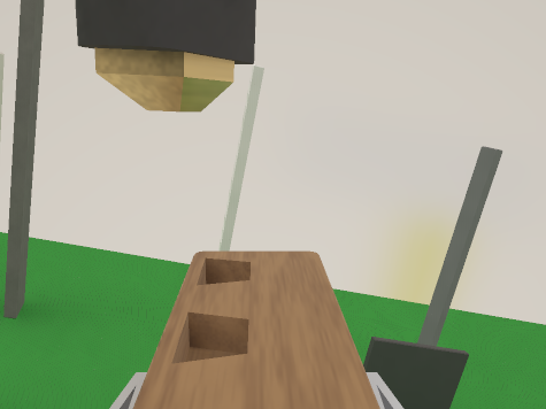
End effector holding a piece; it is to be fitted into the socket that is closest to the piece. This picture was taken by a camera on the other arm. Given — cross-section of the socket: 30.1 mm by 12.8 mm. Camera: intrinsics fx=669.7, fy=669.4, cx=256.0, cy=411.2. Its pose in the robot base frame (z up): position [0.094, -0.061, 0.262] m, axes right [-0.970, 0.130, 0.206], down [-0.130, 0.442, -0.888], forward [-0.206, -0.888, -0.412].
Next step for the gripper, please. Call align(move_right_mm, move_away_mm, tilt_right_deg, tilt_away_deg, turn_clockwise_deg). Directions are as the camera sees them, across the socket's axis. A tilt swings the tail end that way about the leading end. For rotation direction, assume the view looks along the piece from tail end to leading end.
align(4.9, 5.0, -2, 0, -20)
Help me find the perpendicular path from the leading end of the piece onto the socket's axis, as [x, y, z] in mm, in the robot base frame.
[-5.1, -4.7, 0.9]
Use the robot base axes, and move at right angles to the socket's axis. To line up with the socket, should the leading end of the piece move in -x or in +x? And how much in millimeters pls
-x, 5 mm
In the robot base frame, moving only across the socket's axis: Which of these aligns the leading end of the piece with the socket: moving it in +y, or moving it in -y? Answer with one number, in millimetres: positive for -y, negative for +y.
5
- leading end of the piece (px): (177, 111)
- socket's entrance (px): (214, 335)
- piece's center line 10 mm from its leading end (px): (176, 38)
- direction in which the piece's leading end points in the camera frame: [-0.04, 0.91, 0.42]
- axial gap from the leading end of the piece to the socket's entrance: 39 mm
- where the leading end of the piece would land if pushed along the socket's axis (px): (188, 344)
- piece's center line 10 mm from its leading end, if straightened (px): (174, 38)
